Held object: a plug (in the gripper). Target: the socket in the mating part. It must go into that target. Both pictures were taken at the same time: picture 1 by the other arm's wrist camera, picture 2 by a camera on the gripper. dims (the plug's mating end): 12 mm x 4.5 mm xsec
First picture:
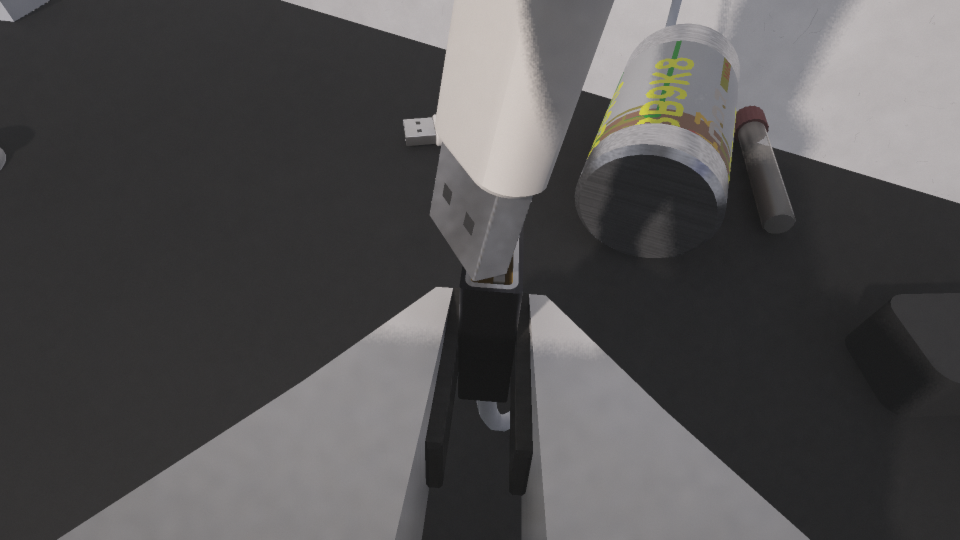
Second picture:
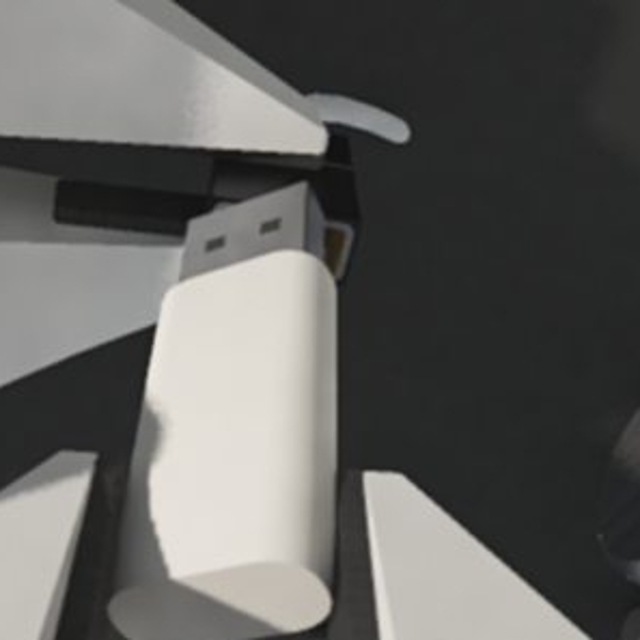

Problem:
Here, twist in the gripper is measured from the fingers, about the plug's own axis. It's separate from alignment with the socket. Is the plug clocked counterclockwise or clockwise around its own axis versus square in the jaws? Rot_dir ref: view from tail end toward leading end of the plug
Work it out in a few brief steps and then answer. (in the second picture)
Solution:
Across its leading end, its midline runs from (197, 238) to (316, 199)
Square in the fingers, that would run from (192, 214) to (320, 224)
So it's rolled about 26° counterclockwise
So: Counterclockwise
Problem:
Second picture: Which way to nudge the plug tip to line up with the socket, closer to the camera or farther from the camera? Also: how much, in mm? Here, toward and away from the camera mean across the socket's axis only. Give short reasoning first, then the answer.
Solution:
The second picture: leading end at (255, 219), socket at (278, 242)
The first picture: leading end at (466, 243), socket at (494, 249)
Let g be the gap along the axis, d the offset away from the second picture's camera, and s the offset to the right in the second picture
s ≈ -2.2 mm
In the second picture it looks -2.2 mm out along the axis: 0.43 g + 0.9 d + 0.02 s = -2.2
In the first picture it looks 0.4 mm out along the axis: 0.76 g + 0.11 d + 0.64 s = 0.4
Solving: g = 2.9 mm, d = -3.8 mm
So: Farther, 3.8 mm
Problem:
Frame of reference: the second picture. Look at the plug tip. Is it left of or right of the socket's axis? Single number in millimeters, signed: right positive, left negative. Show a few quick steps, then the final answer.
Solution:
Leading end at (255, 219), socket at (278, 242)
Gap along the axis ≈ 3.0 mm
Pushed straight in, it lands at (256, 206)
Its miss has a component of 23.2 px left
Scale that way ≈ 10.36 px/mm
Offset = 23.2 / 10.36 = 2.2 mm
So: -2.2
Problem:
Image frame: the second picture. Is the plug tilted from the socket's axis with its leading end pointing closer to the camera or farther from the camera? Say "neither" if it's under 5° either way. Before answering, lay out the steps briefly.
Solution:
If it were straight, the plug would be seen about 24° from end-on
It's seen about 34° from end-on
Its tail end leans 34 - 24 = 10° farther from the camera, so its leading end points closer to the camera
So: Closer
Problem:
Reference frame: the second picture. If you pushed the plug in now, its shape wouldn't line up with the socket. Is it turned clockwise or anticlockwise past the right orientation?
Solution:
It's turned anticlockwise past it.
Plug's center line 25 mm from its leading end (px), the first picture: (521, 21)
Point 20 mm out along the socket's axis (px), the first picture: (506, 95)
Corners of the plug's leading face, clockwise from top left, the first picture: (428, 215), (460, 210), (507, 274), (473, 283)
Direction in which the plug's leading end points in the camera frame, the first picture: [-0.20, 0.70, 0.68]
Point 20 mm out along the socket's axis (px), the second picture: (278, 348)
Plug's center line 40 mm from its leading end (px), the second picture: (222, 558)
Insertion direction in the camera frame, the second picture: [0.07, -0.58, 0.81]
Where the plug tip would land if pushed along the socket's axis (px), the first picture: (465, 262)
